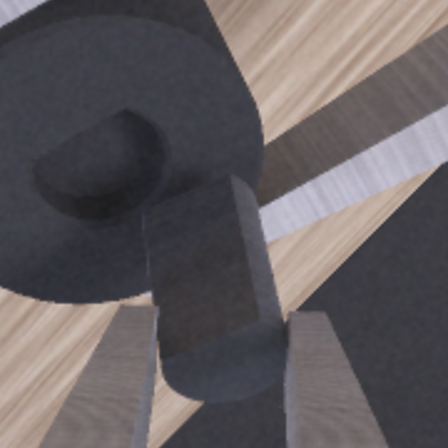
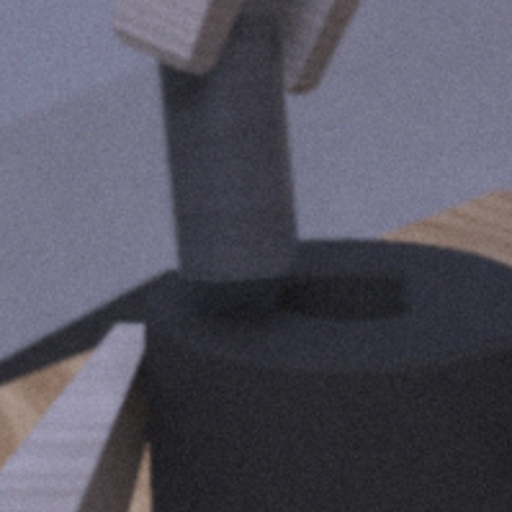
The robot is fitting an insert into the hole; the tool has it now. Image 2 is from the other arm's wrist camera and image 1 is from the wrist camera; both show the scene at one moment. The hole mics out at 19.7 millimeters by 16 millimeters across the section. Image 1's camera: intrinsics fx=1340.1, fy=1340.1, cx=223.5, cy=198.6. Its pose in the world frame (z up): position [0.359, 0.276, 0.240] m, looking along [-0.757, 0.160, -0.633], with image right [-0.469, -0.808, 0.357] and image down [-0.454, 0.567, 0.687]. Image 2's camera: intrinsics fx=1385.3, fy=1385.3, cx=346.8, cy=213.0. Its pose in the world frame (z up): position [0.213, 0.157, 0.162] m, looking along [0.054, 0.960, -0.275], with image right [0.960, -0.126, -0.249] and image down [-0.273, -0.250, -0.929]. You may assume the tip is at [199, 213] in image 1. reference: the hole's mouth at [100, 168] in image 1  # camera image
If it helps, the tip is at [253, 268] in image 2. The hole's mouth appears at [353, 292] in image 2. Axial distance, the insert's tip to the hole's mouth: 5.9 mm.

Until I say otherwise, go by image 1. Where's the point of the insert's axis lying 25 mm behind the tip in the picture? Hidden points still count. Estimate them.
[222, 340]
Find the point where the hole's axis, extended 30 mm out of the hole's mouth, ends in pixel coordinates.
[136, 292]
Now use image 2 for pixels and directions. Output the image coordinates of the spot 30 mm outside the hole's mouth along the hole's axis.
[353, 50]
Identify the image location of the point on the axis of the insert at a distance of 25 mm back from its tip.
[233, 52]
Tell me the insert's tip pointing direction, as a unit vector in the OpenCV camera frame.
[0.09, 0.99, 0.11]
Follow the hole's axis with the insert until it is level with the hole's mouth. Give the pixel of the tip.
[254, 316]
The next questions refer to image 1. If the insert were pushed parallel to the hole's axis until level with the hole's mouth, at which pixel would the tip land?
[191, 191]
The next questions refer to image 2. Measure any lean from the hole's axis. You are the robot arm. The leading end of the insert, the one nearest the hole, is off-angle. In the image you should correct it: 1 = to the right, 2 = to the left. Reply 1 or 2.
2
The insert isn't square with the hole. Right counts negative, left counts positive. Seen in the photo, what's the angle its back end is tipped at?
4.7°
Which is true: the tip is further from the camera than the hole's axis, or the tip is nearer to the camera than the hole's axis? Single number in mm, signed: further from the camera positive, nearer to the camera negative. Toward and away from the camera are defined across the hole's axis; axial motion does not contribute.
-8.9
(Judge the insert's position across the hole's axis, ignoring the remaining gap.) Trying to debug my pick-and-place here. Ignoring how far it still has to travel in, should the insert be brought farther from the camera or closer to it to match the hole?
Farther
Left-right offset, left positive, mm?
11.9 mm
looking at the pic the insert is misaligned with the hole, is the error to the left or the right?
to the left
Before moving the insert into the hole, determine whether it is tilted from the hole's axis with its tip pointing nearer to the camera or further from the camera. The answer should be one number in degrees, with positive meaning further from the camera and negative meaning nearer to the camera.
-8.5
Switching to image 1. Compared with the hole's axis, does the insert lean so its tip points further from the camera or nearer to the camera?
Nearer
